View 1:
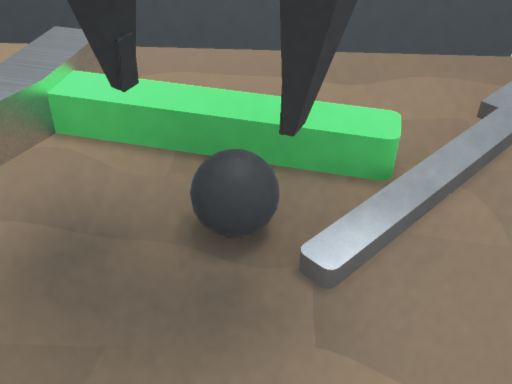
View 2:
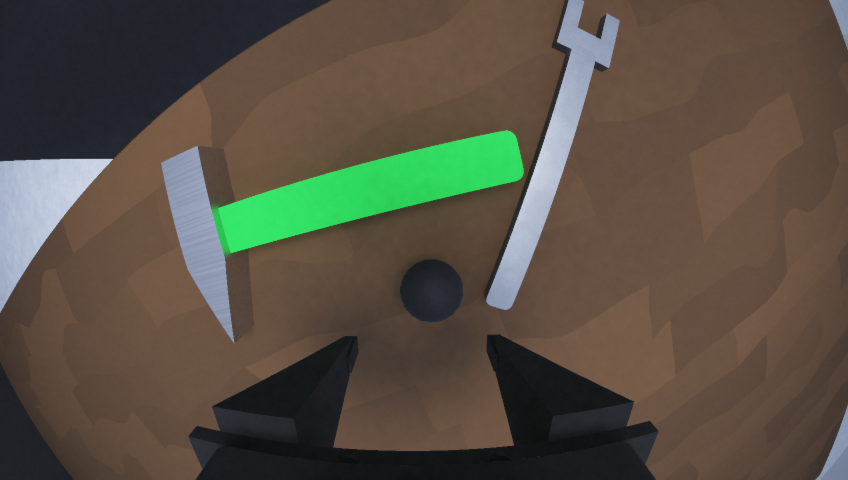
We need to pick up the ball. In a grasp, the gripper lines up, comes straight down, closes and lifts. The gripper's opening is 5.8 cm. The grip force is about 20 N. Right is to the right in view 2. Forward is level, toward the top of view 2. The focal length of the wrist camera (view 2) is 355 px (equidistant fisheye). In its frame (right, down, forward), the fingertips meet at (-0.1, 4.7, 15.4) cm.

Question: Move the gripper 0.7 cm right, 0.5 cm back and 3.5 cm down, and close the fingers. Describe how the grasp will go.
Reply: A finger catches its edge, and pushes it aside.

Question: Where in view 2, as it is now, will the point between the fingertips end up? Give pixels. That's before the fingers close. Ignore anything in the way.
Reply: (434, 323)
